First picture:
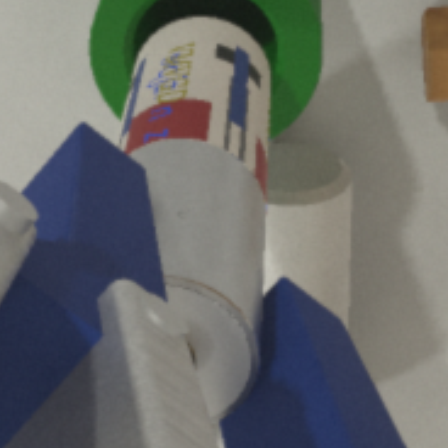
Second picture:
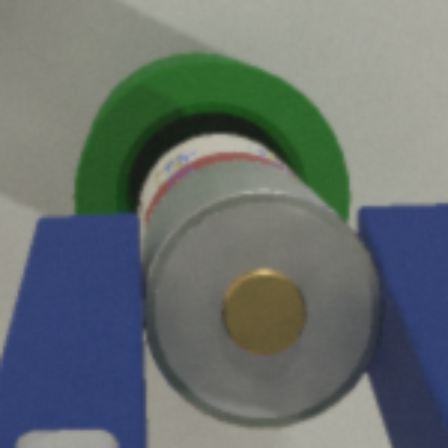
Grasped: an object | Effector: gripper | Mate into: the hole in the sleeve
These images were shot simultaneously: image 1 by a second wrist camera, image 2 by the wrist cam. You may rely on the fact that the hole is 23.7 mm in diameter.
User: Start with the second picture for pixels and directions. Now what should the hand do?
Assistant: It's lined up and straight, so slide it straight in.

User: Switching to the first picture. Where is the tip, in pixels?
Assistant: (202, 78)

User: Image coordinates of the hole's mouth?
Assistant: (204, 55)

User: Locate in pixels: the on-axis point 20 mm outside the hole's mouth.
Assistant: (196, 110)

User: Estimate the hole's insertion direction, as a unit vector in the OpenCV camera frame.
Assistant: [0.16, -0.45, 0.88]

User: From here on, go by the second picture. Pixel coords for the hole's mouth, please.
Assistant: (212, 198)

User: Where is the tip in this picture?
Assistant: (219, 214)

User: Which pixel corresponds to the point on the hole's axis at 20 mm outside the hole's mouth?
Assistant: (220, 215)

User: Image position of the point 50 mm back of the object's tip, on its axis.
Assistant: (246, 274)

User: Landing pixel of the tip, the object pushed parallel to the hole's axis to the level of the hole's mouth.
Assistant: (215, 205)

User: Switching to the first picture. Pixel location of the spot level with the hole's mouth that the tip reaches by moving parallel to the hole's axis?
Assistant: (206, 49)
